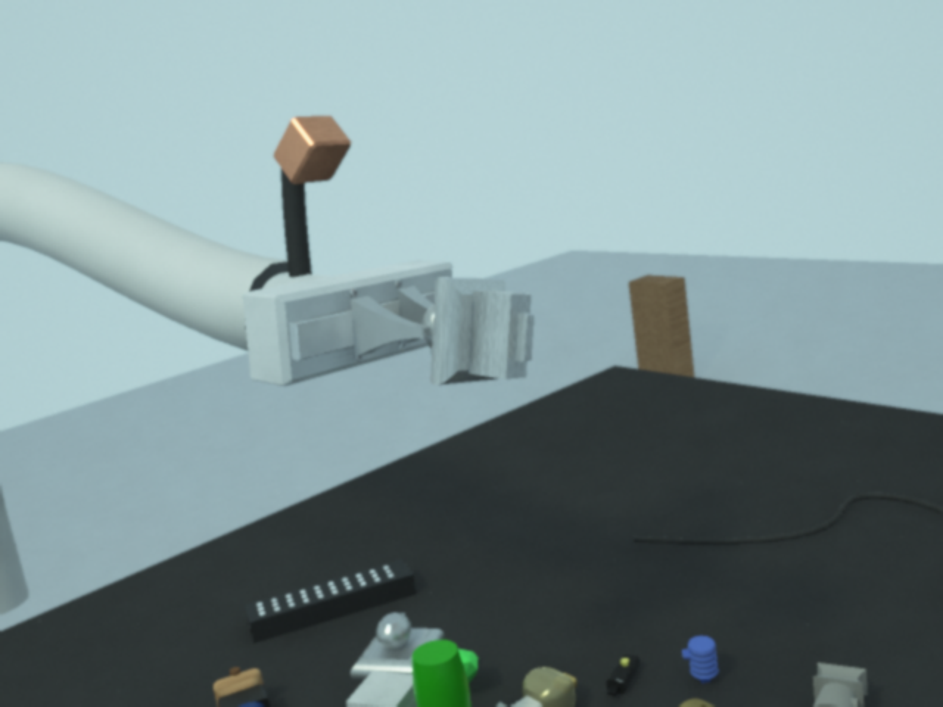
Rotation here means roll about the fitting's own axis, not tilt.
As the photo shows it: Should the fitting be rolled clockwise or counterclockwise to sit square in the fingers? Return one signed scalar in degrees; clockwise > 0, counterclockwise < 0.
-9
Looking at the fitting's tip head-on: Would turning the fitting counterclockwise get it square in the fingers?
yes
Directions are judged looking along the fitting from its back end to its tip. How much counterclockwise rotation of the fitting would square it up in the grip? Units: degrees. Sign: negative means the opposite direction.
-9
